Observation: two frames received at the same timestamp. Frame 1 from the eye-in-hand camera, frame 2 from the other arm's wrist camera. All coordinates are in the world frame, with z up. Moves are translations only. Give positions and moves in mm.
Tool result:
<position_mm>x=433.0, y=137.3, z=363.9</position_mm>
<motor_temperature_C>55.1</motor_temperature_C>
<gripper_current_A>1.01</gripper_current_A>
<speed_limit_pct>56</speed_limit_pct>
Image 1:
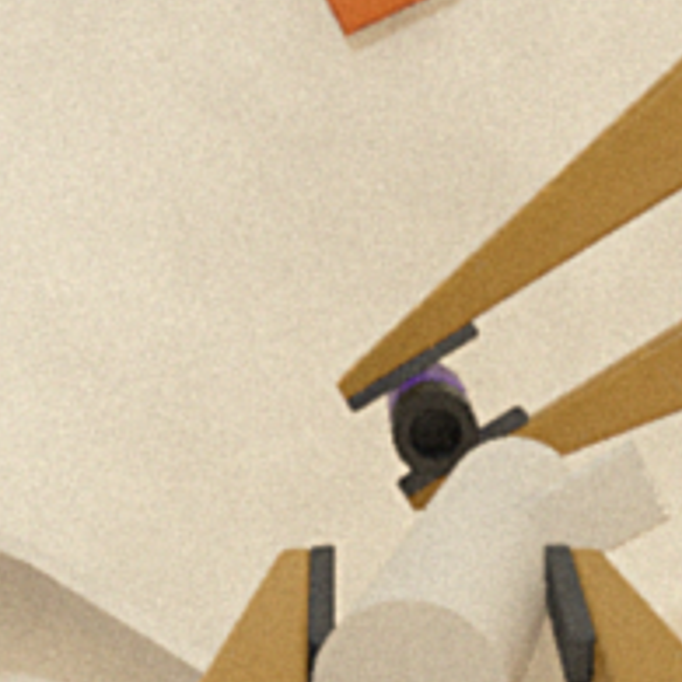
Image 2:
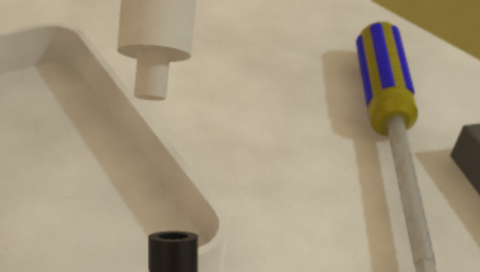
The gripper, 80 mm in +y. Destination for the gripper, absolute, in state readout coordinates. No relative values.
x=433.0, y=217.3, z=363.9
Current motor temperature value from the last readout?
55.1 C
